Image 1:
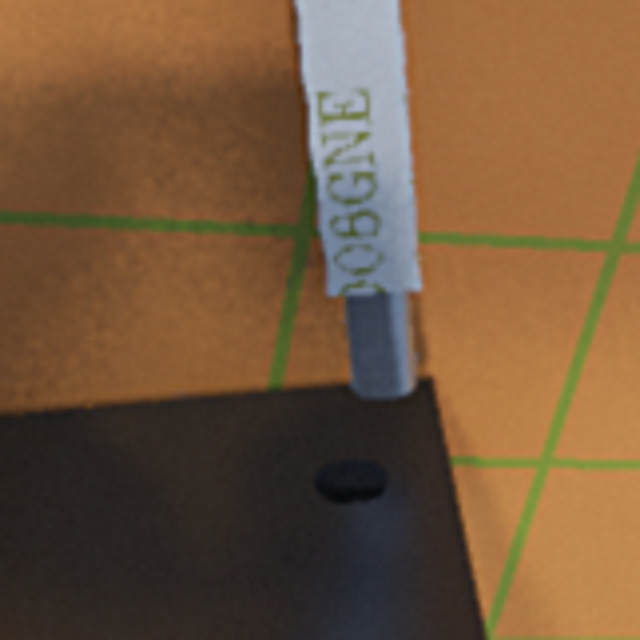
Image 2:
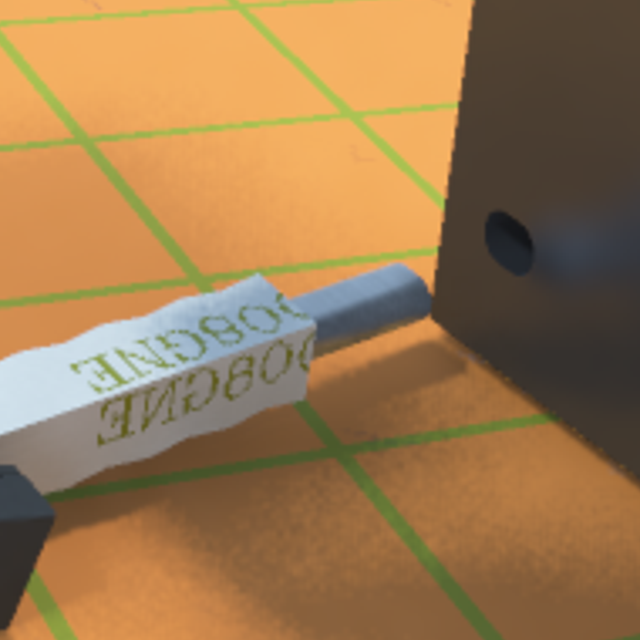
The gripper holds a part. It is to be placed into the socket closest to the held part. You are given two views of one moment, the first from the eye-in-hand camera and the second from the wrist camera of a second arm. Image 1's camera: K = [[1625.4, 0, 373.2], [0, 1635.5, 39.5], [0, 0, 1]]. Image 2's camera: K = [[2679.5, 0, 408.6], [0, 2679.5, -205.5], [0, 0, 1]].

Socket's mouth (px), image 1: (351, 481)
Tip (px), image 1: (384, 382)
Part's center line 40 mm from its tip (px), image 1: (349, 11)
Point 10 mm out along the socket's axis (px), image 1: (351, 405)
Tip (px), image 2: (410, 290)
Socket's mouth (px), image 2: (508, 243)
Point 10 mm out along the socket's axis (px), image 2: (416, 264)
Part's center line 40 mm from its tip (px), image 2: (16, 429)
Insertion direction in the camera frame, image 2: [0.80, -0.08, 0.59]
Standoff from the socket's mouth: 7 mm
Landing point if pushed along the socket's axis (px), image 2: (476, 274)
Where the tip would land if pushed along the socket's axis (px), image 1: (383, 437)

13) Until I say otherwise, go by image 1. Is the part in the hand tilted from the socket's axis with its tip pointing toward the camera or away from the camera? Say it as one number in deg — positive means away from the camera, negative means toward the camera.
-2

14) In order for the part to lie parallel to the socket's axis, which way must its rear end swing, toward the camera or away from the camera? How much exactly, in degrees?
Toward, 2°

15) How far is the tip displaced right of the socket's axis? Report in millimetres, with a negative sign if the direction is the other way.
3

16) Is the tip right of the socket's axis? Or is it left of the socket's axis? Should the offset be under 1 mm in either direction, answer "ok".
Right

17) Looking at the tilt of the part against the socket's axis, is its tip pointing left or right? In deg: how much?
Right, 4°

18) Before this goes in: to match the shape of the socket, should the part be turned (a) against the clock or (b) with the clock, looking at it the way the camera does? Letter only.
a

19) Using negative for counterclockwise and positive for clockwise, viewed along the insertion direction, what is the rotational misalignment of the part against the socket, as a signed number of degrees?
+6°

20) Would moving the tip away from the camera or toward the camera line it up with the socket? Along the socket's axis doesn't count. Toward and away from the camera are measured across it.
Toward
